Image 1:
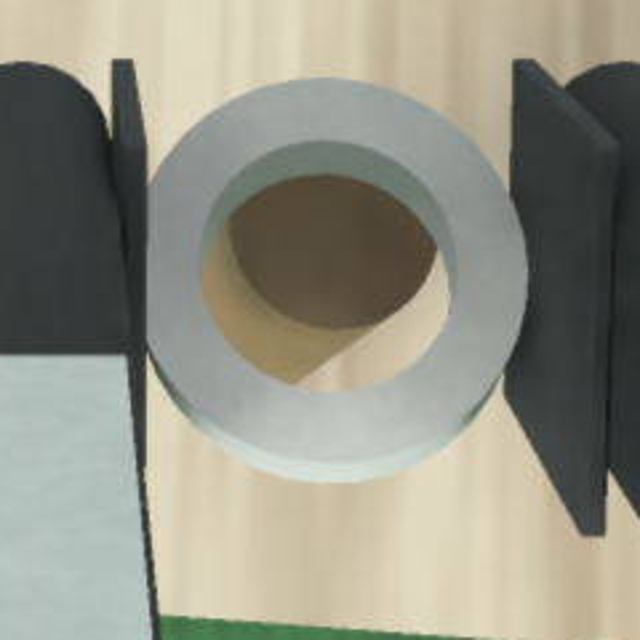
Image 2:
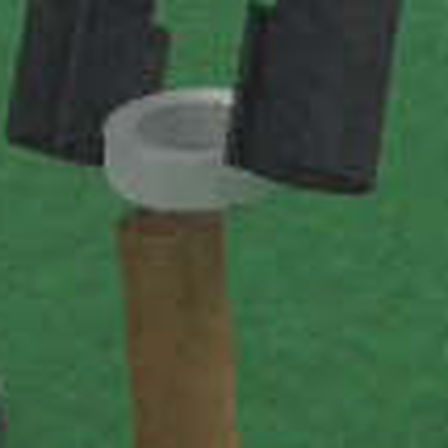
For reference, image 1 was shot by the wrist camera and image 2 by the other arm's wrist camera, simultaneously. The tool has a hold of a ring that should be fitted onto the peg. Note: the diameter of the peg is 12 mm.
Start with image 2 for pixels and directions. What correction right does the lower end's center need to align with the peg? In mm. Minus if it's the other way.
-3.4

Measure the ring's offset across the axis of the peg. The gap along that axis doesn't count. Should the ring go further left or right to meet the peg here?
left

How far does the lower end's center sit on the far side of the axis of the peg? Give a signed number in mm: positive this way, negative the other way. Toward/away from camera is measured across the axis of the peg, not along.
3.0

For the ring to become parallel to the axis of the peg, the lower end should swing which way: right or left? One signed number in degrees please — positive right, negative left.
0

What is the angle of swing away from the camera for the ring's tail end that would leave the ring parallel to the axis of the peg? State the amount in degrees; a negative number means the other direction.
10

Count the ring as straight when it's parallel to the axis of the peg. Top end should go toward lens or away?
away
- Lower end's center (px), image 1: (324, 291)
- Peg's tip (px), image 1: (334, 222)
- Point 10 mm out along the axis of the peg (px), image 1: (358, 194)
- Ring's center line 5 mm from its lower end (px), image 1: (326, 266)
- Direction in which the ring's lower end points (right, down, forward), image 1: [0.09, 0.44, 0.89]
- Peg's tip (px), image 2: (168, 219)
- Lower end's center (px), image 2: (195, 170)
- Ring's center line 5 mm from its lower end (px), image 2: (193, 130)
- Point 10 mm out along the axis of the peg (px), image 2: (162, 133)
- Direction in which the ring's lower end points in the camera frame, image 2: [0.07, 0.93, 0.37]
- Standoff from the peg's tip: 4.6 mm
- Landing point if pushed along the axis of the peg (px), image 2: (198, 208)
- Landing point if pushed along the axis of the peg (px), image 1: (314, 301)
